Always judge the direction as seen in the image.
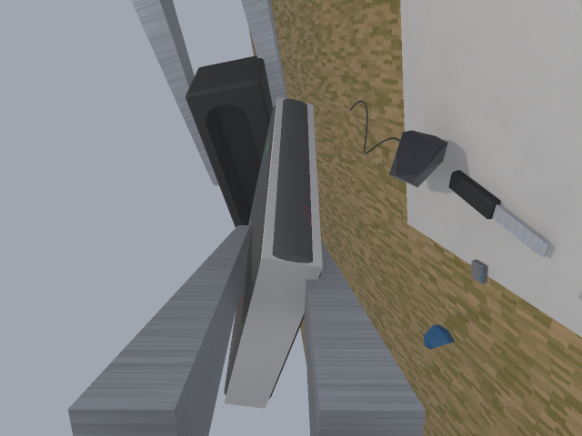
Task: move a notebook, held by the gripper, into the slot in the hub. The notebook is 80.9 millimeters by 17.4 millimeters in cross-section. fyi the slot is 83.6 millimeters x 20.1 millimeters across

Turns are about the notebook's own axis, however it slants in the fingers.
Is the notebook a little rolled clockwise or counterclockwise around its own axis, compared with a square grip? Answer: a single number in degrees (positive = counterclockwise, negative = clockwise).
-12

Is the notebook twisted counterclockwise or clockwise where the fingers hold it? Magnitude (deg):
clockwise, 12 deg
